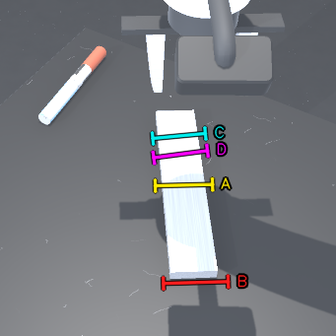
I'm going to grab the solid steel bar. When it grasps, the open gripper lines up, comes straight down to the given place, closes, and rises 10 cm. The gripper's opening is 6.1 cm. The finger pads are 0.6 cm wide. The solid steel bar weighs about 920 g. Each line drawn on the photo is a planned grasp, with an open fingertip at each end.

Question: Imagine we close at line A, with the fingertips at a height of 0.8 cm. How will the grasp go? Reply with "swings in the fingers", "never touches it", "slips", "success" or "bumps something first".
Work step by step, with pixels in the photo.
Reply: Open fingertips: (155, 185) and (212, 184)
Way in: clear.
The fingers overlap it by 0.5 cm from their tips.
Width at the pads: 4.3 cm
Once gripped, the pads press on it head-on.
Weight: about 920 g
Center of mass: (183, 185), 0.2 cm horizontally from the middle of where it's gripped
The pads can hold that.
Answer: success
